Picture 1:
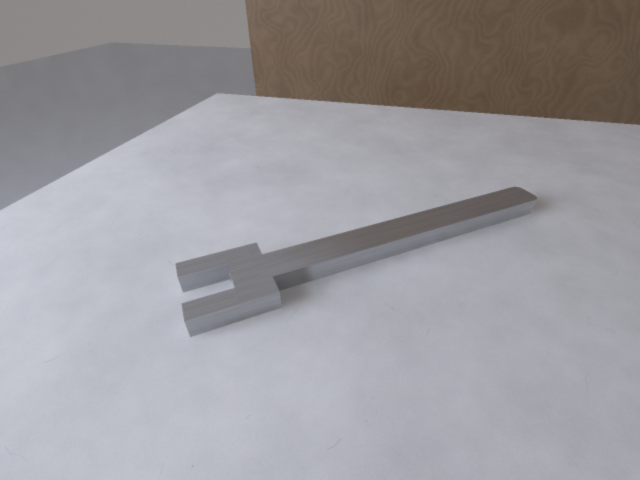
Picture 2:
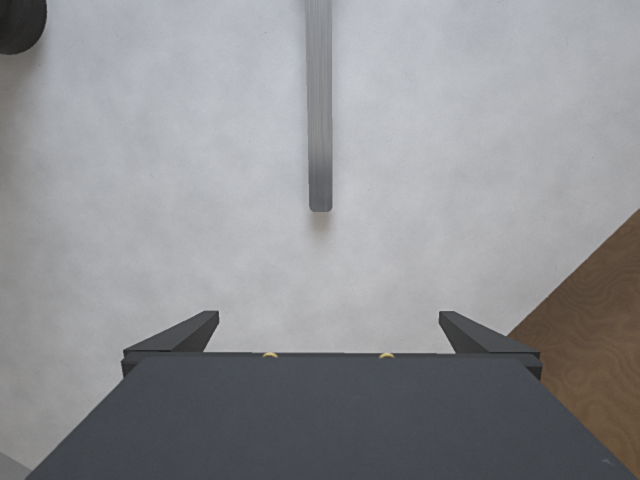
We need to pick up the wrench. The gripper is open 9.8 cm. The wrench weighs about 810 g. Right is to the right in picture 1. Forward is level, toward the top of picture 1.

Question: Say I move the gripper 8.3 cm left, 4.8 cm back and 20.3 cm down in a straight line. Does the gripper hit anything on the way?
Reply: Yes
